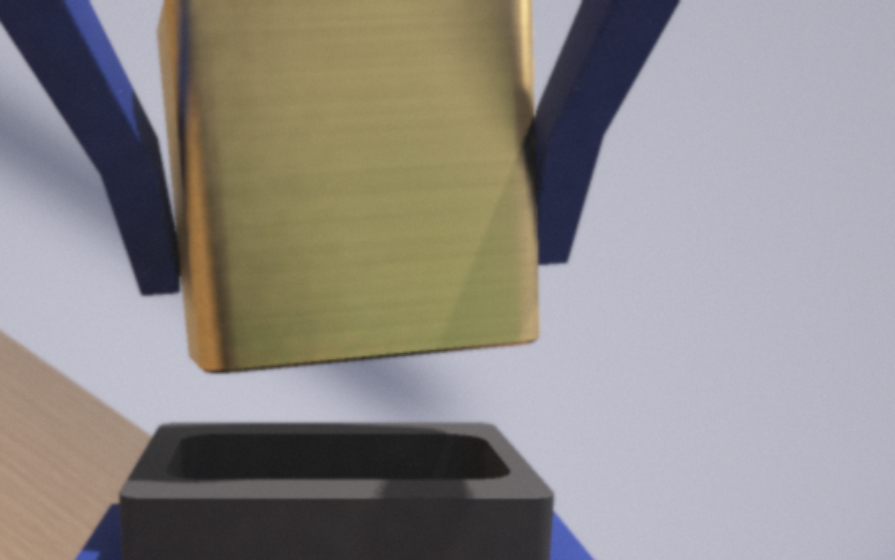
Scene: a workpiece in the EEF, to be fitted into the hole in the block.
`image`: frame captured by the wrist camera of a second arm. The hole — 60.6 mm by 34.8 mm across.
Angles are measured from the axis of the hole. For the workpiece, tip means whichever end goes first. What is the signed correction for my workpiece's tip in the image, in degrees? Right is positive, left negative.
-5°

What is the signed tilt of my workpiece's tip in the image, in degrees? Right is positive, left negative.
5°

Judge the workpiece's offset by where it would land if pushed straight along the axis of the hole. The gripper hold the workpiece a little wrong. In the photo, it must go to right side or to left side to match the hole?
Left side

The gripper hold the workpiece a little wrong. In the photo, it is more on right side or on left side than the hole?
Right side

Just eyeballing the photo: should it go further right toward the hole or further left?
It should go further left.

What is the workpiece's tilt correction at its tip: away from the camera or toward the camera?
The tip needs 2° away from the camera.
